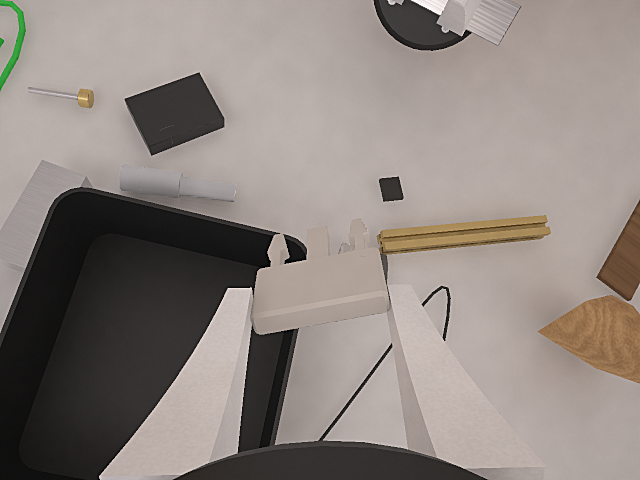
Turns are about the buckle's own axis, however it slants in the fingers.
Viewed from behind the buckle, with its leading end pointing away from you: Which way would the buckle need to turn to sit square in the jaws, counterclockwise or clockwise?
clockwise
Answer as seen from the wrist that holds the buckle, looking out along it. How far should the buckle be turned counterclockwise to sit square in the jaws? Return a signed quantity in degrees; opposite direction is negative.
-11
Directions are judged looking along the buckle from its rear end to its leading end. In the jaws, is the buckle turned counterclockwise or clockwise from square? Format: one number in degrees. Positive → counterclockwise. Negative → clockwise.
11
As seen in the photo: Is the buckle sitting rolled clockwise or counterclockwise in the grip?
counterclockwise
